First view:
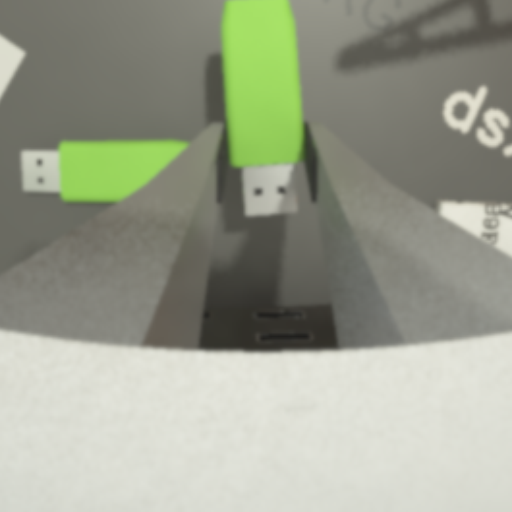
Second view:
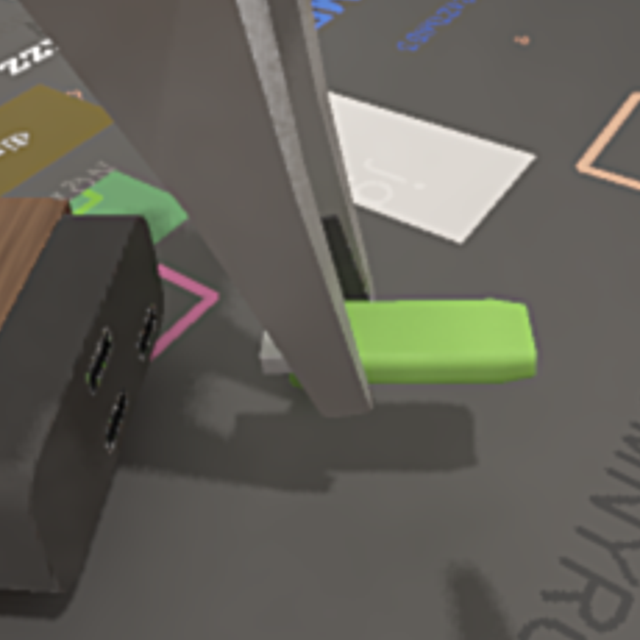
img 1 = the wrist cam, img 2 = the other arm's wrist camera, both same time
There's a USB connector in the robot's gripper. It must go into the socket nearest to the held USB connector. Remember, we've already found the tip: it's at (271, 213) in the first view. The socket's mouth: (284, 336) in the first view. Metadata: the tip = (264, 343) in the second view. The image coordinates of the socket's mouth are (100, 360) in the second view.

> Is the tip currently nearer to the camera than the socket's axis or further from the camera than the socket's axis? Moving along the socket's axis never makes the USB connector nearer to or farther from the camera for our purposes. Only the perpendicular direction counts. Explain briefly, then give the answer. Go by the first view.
The first view: tip at (271, 213), socket at (284, 336)
The second view: tip at (264, 343), socket at (100, 360)
Let g be the gap along the axis, d the offset away from the first view's camera, and s the offset to the right in the first view
s ≈ -2.8 mm
In the first view it looks 29.5 mm out along the axis: 0.93 g + 0.36 d = 29.5
In the second view it looks -4.3 mm across the axis (down is positive): 0.72 d + 0.7 s = -4.3
Solving: g = 33.0 mm, d = -3.2 mm
=> nearer
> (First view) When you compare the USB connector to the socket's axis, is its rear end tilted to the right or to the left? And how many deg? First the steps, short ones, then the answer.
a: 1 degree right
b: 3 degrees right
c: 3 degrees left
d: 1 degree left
Tip at (271, 213)
30 mm back along its center line: (262, 87)
If it were straight, that would be at (269, 86)
The difference has a component of 7.6 px to the left
At about 4.26 px/mm, that's 7.6 / 4.26 = 1.8 mm
Its rear end leans asin(1.8 / 30) = 3° that way, so its tip points to the right
=> c
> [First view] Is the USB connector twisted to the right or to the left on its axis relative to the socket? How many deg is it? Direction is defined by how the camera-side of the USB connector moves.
left, 3 degrees
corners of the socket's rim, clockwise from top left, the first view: (258, 334), (308, 332), (311, 339), (259, 341)
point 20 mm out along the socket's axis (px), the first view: (283, 261)
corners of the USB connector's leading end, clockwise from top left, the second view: (265, 313), (267, 330), (262, 374), (259, 357)
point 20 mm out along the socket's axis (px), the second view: (198, 363)
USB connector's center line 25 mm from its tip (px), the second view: (393, 341)
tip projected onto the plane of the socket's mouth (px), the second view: (101, 338)
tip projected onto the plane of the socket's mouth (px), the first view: (272, 341)
